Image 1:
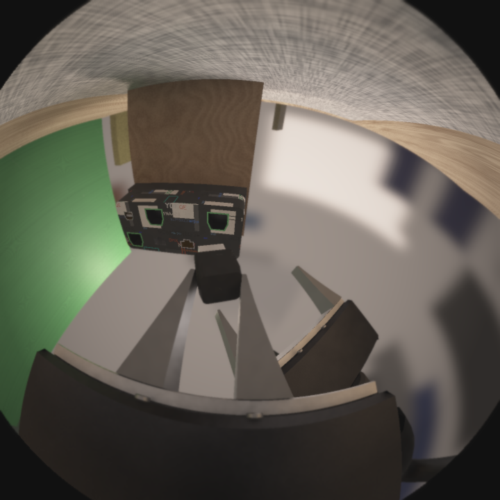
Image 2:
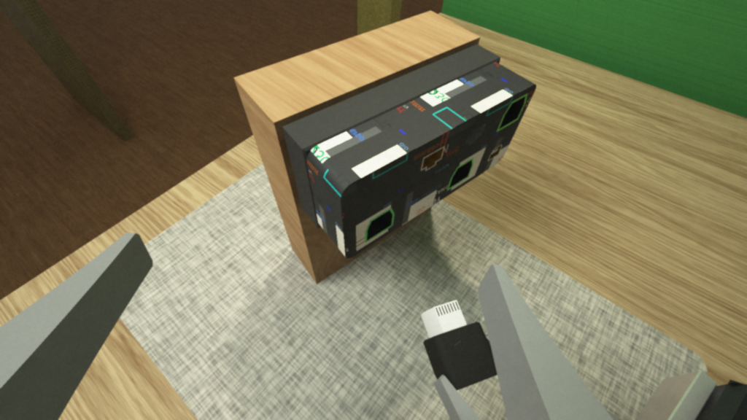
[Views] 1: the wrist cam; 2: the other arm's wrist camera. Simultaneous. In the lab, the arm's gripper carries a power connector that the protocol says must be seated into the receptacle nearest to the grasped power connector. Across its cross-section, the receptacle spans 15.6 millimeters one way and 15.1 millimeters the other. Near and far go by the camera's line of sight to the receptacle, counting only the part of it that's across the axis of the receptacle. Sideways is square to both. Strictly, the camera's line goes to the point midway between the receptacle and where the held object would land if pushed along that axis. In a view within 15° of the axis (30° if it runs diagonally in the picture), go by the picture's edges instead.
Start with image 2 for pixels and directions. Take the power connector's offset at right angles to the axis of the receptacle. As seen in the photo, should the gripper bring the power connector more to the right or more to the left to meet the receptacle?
It should bring it more to the right.
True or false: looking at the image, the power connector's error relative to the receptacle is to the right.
False
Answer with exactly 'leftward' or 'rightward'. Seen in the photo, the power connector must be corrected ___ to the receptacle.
rightward
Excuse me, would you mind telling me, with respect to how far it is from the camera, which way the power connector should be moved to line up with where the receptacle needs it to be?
Nearer the camera
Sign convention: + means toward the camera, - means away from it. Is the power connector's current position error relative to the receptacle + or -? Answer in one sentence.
The error is -.
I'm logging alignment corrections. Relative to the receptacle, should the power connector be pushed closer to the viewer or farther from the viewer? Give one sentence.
It should be pushed closer to the viewer.
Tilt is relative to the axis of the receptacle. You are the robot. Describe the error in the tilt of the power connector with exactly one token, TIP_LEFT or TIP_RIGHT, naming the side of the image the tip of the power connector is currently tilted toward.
TIP_RIGHT
